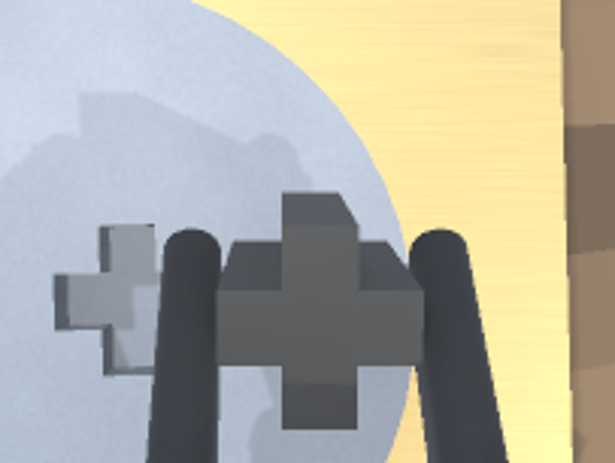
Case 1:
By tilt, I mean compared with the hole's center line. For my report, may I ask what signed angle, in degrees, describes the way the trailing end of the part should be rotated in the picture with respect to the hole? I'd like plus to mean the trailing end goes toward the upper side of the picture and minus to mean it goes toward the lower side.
+6°
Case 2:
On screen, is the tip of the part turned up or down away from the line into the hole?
up
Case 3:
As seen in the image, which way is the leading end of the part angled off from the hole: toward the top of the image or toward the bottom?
top
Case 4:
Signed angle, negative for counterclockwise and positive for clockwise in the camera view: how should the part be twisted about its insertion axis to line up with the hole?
-2°
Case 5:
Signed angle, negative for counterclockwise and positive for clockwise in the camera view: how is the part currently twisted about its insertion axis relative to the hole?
2°
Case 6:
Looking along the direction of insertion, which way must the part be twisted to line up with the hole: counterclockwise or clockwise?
counterclockwise
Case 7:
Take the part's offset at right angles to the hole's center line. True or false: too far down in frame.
False
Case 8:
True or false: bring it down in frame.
True
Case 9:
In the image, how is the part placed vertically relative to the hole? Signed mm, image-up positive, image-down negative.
+4.2 mm
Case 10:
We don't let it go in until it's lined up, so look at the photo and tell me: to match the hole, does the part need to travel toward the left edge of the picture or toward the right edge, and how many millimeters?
Toward the left edge, 23.6 mm
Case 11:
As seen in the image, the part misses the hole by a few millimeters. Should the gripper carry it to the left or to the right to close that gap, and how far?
To the left, 23.6 mm
